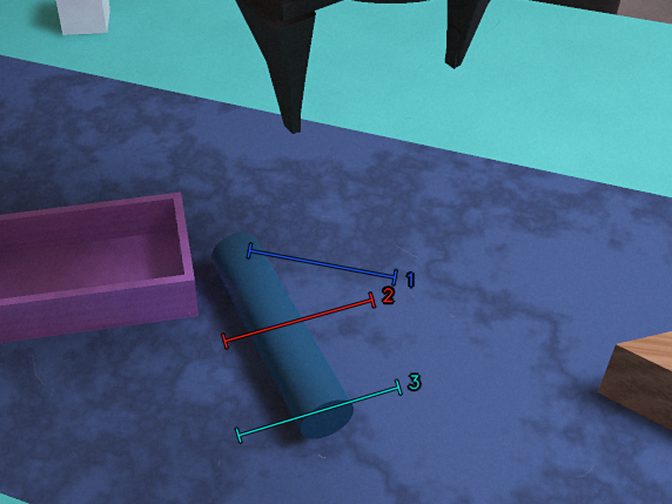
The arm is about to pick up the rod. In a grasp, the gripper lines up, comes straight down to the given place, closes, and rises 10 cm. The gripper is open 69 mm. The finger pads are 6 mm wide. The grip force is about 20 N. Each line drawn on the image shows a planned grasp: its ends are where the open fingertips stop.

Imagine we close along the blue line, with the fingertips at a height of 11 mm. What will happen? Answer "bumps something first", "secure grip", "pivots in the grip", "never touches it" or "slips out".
bumps something first
